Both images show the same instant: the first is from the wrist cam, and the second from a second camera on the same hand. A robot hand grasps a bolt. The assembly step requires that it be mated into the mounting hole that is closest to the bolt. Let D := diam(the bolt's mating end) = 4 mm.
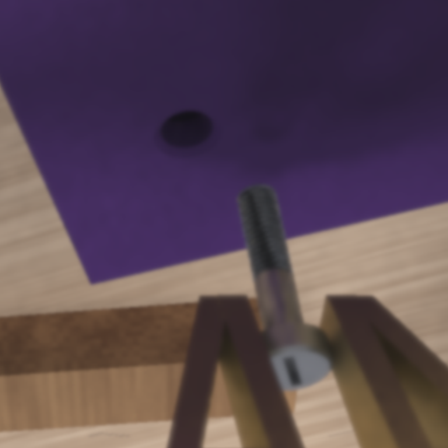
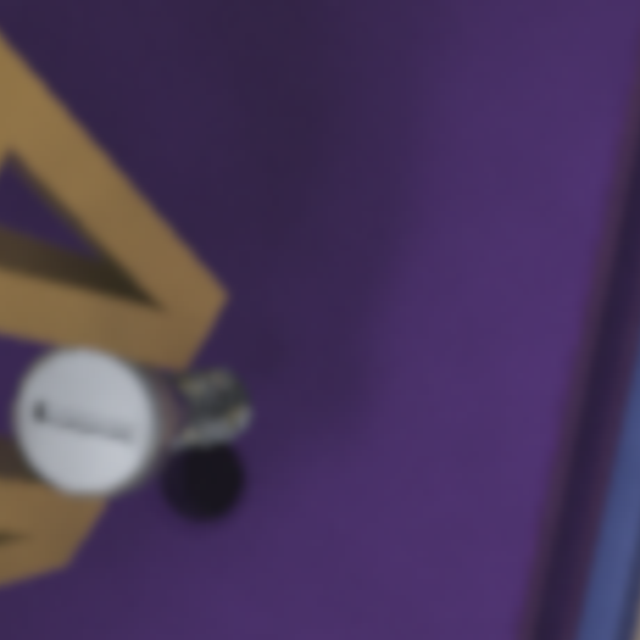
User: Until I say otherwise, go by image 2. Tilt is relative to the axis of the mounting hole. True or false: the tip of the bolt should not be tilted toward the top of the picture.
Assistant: True
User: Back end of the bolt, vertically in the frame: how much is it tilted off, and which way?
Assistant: 2°, down
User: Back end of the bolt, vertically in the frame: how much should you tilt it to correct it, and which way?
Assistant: 2°, up
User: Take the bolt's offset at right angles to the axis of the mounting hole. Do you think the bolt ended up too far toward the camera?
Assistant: Yes
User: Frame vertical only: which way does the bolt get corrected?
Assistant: Toward the bottom
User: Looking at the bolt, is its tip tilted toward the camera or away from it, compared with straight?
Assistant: away
